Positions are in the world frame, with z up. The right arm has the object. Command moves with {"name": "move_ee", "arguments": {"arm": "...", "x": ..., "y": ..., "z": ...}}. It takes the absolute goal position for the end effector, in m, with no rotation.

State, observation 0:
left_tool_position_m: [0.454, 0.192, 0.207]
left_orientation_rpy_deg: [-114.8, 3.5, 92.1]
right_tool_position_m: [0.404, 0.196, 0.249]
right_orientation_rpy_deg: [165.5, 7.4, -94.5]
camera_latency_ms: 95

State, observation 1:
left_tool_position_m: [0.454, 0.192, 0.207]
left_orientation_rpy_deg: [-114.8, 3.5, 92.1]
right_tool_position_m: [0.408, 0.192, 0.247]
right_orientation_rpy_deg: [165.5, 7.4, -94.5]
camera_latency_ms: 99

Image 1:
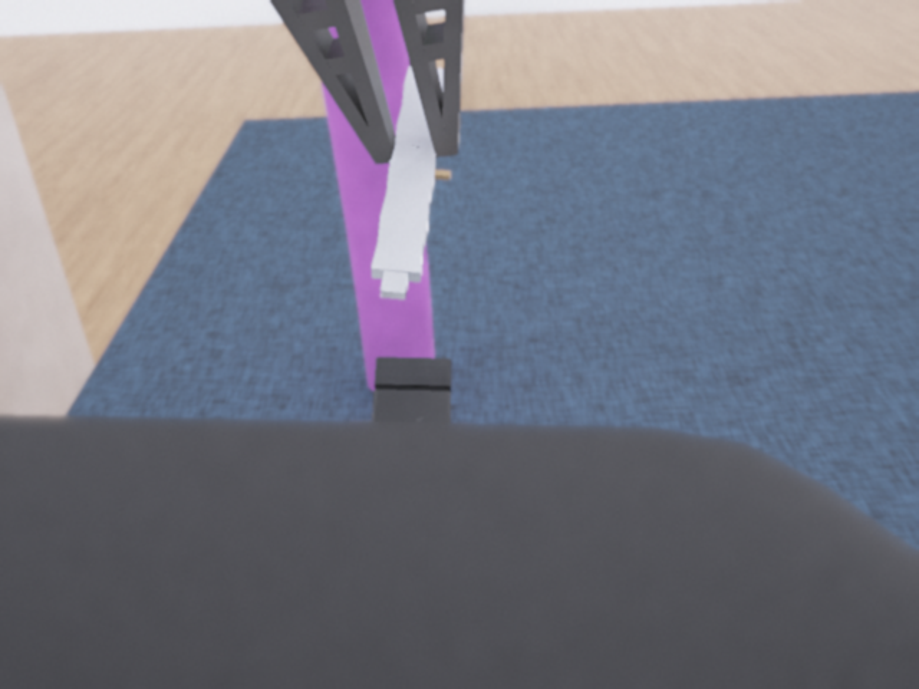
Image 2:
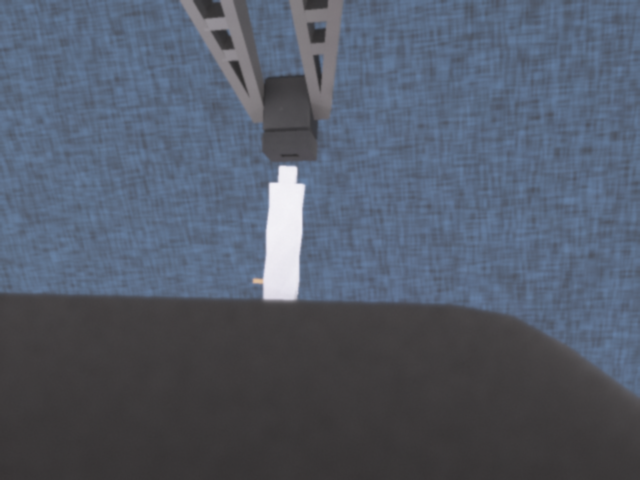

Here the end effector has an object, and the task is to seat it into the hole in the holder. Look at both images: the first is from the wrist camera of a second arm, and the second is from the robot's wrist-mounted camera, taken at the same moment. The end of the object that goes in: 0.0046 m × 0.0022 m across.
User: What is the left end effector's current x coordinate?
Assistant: 0.454
